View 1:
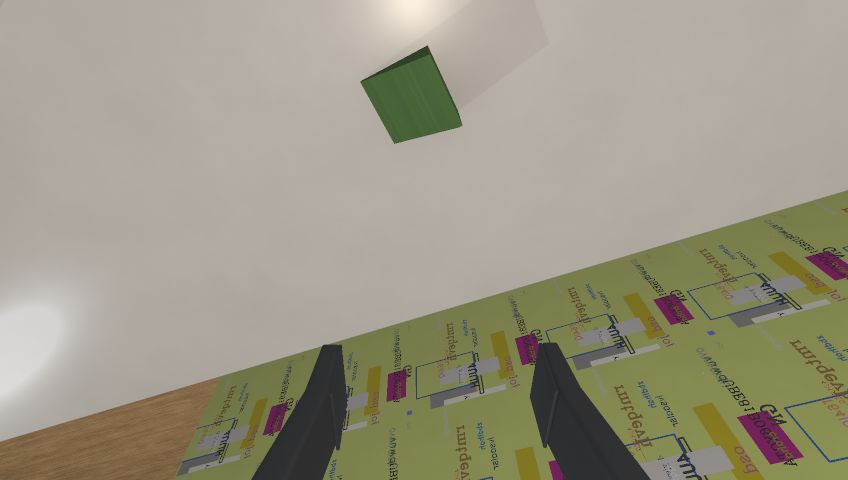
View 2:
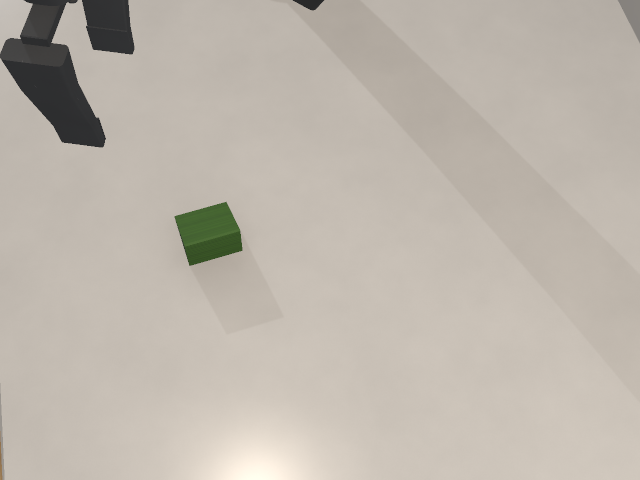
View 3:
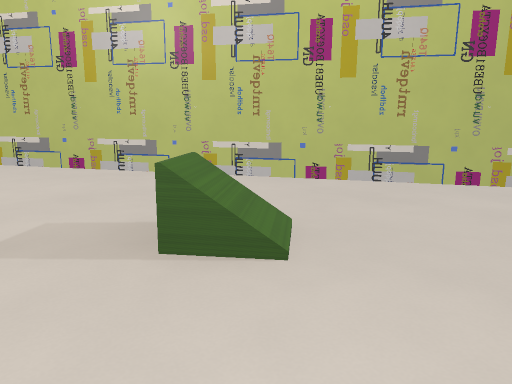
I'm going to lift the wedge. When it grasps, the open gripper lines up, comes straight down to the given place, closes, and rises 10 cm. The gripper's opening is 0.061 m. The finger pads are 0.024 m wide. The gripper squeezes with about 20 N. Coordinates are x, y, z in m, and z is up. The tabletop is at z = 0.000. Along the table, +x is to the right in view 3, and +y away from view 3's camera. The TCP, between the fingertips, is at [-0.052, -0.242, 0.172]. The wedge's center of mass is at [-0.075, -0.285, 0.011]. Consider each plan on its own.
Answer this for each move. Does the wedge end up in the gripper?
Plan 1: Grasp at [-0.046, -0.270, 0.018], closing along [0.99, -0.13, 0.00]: No
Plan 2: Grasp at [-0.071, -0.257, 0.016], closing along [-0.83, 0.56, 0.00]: No
